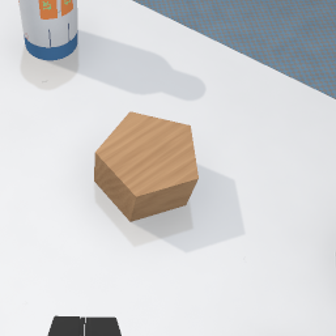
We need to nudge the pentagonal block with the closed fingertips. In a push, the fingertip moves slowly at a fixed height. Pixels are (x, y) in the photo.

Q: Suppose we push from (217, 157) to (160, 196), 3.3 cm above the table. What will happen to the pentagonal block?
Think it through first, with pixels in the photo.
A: In the photo, it goes mostly left.
The center of mass is at (146, 166). Projected to the push's height, it's at (148, 155).
The push's line passes below the center of mass.
Pushing left, below the center of mass, turns it clockwise.
Answer: It slides, and turns clockwise by about 40° (seen from above).
